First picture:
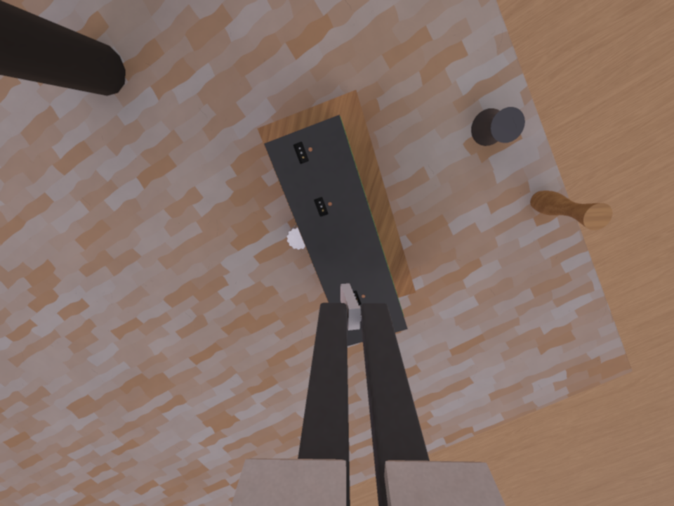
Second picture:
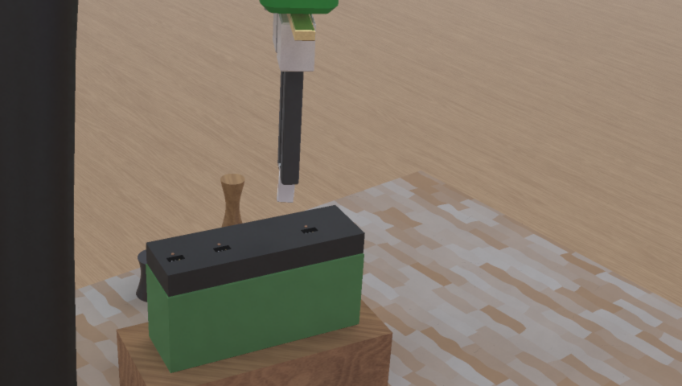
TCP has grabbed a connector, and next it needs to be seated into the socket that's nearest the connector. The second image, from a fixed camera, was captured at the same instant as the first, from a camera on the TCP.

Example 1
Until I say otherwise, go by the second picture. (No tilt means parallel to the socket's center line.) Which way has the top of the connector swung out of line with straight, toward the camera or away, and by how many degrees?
Away from the camera, 11°

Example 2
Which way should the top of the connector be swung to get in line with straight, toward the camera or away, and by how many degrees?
Toward the camera, 11°

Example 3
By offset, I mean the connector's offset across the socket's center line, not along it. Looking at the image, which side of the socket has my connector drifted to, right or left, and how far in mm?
Left, 17.1 mm

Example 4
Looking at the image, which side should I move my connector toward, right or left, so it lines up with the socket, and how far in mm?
Right, 17.1 mm

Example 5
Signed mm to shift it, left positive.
-17.1 mm

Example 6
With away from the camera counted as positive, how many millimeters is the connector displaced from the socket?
-9.0 mm

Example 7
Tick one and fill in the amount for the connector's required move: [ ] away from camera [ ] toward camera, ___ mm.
Away from camera, 9.0 mm

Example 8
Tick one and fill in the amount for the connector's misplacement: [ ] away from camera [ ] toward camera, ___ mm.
Toward camera, 9.0 mm
